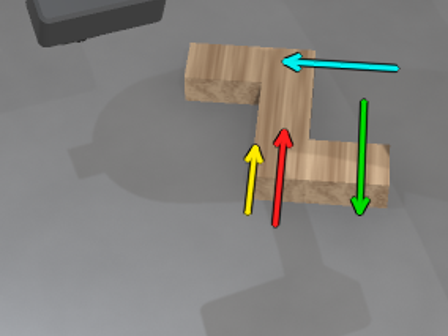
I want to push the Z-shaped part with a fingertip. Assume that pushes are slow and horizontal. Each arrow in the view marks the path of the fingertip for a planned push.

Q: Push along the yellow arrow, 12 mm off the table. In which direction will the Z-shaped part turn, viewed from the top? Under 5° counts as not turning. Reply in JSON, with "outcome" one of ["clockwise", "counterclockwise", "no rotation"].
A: {"outcome": "clockwise"}

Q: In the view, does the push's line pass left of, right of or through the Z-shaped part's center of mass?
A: Left of it

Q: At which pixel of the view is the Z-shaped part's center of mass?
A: [284, 121]

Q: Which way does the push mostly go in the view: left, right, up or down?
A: up

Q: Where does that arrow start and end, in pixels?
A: From [247, 212] to [255, 147]
